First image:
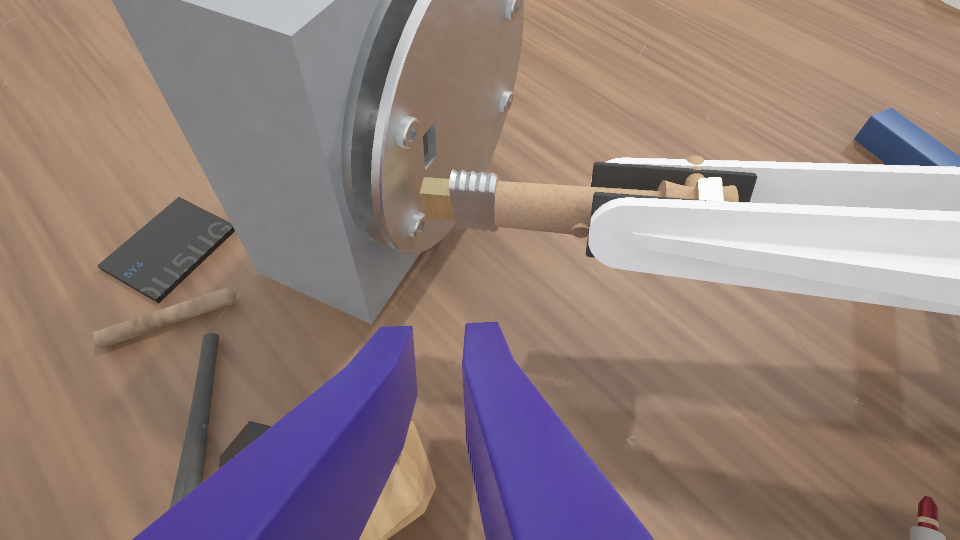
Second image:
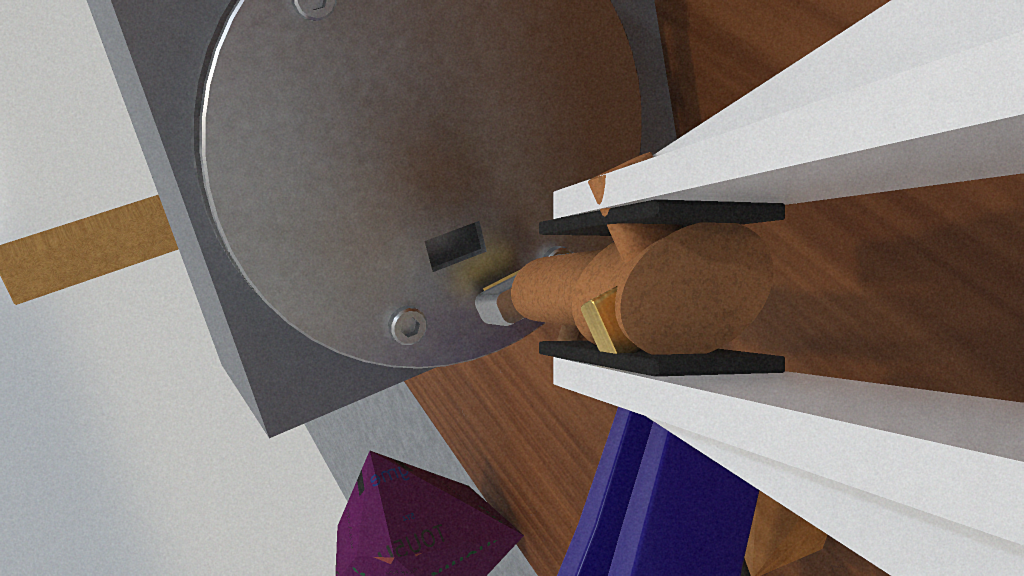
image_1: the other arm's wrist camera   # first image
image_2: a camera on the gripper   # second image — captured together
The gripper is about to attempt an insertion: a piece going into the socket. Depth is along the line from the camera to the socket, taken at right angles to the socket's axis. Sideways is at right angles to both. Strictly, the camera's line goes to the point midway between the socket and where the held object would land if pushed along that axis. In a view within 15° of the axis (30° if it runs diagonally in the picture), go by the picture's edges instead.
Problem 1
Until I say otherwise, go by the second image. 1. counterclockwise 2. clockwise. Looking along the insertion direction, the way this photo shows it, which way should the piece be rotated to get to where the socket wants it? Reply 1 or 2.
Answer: 2
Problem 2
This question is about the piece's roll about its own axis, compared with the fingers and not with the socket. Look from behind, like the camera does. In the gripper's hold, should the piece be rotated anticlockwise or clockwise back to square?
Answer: It should be rotated clockwise by 26 degrees.
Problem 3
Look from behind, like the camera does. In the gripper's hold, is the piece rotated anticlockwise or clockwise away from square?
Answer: It's rotated anticlockwise by 26 degrees.
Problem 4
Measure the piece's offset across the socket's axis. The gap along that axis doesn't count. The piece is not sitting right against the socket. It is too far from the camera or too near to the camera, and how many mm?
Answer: Too far from the camera, by 11.1 mm.
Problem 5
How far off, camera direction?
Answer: 11.1 mm too far from the camera.
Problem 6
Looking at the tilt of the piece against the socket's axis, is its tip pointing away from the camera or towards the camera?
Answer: Away
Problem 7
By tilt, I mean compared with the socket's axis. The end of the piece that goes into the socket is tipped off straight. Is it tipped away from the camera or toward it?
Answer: away
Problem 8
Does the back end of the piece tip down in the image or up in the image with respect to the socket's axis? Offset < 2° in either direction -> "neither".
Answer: Up
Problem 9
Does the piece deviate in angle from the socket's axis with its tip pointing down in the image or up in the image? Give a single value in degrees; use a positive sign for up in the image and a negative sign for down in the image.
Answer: -8
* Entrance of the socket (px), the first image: (430,146)
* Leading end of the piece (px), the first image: (424,198)
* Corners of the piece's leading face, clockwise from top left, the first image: (423,178), (429,202), (425,217), (419,193)
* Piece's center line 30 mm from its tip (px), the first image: (558,209)
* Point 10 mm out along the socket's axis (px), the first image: (469,160)
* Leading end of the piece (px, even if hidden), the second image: (511,288)
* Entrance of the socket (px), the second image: (456,246)
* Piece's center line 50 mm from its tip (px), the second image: (640,289)
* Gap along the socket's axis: 3.3 mm
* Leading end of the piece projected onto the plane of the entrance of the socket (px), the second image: (502,284)
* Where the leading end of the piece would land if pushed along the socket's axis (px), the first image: (411,193)
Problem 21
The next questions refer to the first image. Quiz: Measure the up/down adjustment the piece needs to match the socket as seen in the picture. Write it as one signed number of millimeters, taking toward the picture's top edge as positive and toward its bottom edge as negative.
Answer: +11.2 mm
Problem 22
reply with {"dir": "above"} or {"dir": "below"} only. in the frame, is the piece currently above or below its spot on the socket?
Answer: {"dir": "below"}
